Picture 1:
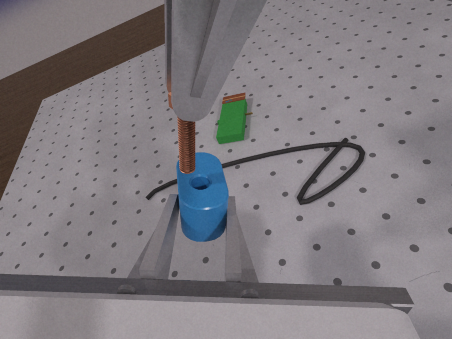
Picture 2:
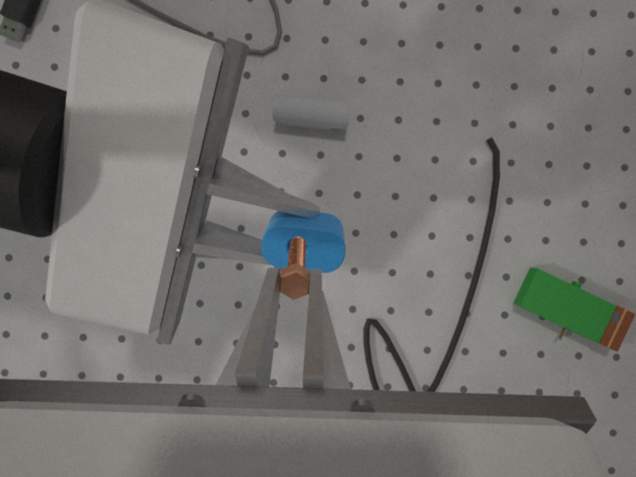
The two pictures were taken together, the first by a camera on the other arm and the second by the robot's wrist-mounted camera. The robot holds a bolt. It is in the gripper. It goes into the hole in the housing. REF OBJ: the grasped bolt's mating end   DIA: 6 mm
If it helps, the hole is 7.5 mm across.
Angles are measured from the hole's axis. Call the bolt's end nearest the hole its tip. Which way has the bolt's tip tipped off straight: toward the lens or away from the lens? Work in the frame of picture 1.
Toward the lens, by 2°.

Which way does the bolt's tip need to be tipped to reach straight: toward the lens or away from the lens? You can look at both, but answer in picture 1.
Away from the lens, by 2°.

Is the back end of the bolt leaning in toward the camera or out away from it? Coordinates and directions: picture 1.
away

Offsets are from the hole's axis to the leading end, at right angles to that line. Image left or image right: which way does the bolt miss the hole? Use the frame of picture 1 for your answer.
Image left
